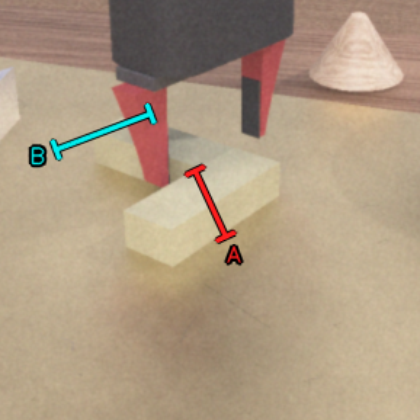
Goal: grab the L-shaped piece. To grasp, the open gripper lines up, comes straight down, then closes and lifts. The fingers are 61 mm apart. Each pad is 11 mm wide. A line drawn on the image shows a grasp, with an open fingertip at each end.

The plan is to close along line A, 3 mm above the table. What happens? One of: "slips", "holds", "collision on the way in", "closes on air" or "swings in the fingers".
collision on the way in
